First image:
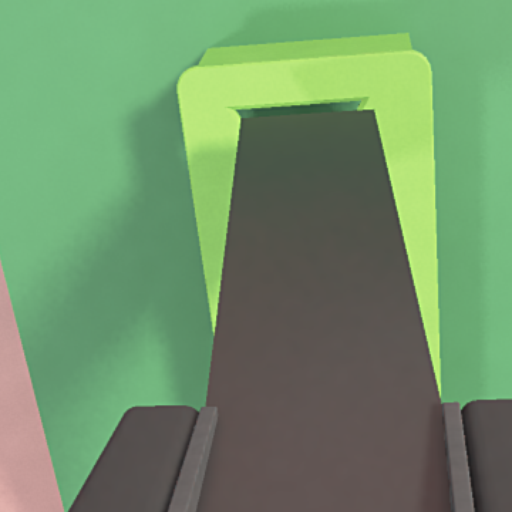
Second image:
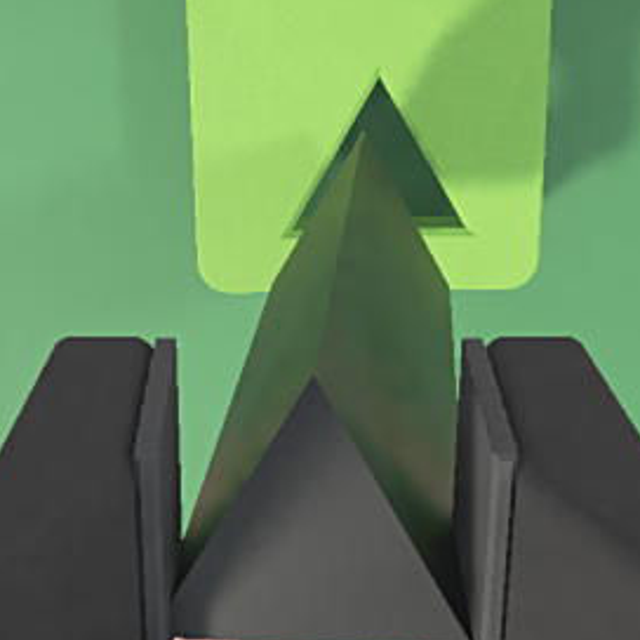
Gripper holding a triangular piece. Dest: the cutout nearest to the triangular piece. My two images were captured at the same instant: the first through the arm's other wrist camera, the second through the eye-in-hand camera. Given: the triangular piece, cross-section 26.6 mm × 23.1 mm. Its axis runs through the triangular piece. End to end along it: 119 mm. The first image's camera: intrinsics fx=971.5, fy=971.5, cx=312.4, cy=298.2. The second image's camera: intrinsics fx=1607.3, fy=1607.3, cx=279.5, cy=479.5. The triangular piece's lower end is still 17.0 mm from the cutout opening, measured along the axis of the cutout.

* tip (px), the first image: (309, 149)
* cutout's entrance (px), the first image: (300, 142)
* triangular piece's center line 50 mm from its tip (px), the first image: (316, 267)
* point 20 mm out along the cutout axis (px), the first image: (295, 173)
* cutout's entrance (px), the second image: (379, 181)
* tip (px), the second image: (361, 234)
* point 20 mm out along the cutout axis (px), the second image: (383, 214)
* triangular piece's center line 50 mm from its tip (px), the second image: (347, 325)
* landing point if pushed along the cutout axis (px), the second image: (359, 204)
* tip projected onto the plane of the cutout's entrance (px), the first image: (313, 124)

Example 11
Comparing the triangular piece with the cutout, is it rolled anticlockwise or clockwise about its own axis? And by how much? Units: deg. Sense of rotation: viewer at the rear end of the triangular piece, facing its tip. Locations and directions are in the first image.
clockwise, 1°

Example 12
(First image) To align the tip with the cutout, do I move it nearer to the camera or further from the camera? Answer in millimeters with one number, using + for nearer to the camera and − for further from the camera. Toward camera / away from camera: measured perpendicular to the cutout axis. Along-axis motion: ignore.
-4

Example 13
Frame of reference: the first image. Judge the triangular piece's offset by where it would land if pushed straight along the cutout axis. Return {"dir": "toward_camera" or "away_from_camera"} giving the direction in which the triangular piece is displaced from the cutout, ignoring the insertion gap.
{"dir": "toward_camera"}

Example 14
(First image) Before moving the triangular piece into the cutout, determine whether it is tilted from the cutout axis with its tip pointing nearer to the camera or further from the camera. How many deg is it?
nearer, 2°

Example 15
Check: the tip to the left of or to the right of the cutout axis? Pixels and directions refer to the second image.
left

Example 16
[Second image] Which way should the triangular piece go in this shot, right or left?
It should go right.
